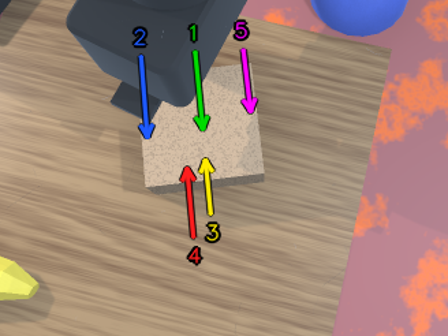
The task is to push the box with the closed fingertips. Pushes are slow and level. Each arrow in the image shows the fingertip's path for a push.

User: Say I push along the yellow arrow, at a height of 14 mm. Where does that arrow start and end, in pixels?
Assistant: From (210, 213) to (205, 160)

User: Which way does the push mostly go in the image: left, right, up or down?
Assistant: up

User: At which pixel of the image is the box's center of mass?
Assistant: (202, 130)

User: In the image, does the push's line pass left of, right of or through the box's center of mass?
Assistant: Through it

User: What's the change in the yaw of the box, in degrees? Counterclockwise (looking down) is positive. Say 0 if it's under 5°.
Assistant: 0
